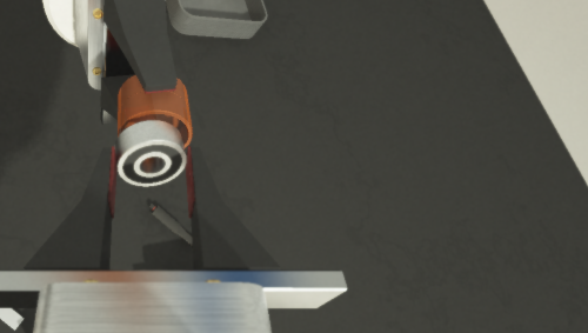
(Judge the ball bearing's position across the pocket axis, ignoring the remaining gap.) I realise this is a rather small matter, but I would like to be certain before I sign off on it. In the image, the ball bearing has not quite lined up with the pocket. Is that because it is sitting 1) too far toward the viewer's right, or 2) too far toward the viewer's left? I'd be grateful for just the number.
2

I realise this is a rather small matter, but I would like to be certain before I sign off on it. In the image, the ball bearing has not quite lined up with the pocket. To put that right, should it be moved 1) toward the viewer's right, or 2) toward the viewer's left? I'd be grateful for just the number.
1

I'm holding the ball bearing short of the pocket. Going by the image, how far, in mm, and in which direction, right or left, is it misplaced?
3 mm, left

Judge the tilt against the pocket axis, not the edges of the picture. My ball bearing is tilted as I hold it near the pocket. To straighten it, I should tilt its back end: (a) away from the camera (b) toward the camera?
a

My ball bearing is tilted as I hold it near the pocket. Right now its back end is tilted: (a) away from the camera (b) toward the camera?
b

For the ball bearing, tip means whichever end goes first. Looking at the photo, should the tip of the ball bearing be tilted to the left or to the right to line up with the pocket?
To the right.
